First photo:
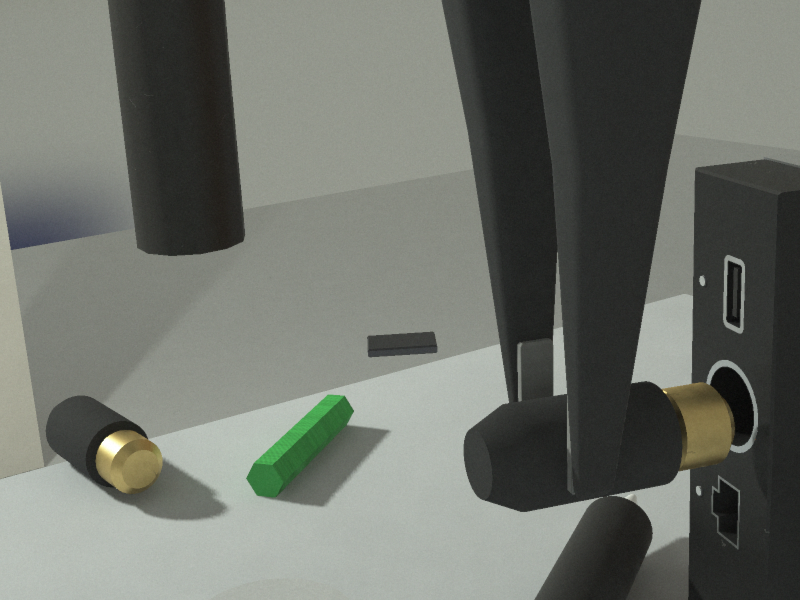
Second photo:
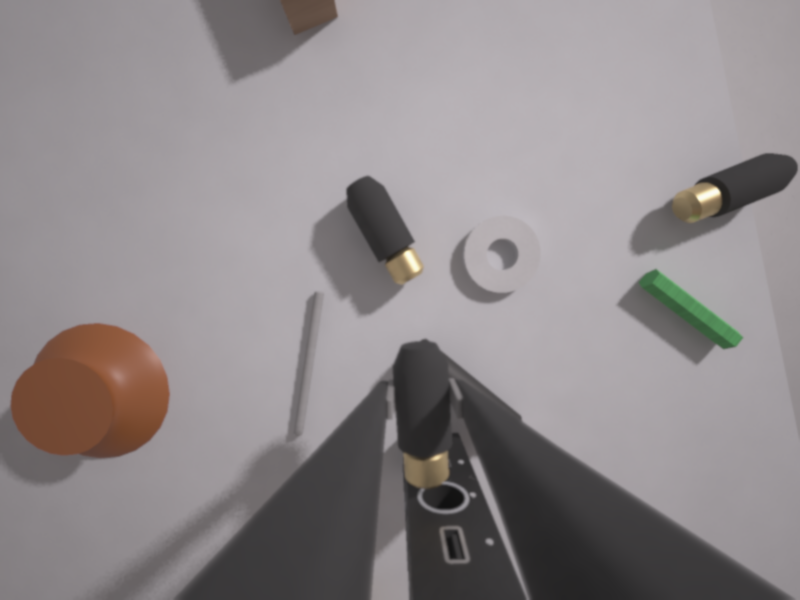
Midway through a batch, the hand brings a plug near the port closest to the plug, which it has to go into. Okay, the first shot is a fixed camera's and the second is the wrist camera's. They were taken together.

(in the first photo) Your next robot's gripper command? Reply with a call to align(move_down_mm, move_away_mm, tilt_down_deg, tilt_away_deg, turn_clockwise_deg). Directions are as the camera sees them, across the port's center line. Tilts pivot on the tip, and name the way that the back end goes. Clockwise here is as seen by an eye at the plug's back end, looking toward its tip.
align(-2.4, 5.3, 0, 3, 0)
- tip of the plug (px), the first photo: [717, 421]
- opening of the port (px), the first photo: [731, 406]
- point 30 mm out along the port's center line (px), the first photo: [591, 431]
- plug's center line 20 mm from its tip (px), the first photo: [624, 437]
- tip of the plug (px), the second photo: [427, 479]
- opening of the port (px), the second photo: [443, 496]
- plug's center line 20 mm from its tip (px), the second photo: [423, 426]
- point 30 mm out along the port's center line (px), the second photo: [442, 415]
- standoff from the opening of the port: 7 mm
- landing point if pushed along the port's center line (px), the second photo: [427, 497]
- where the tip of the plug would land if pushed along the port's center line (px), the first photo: [748, 415]
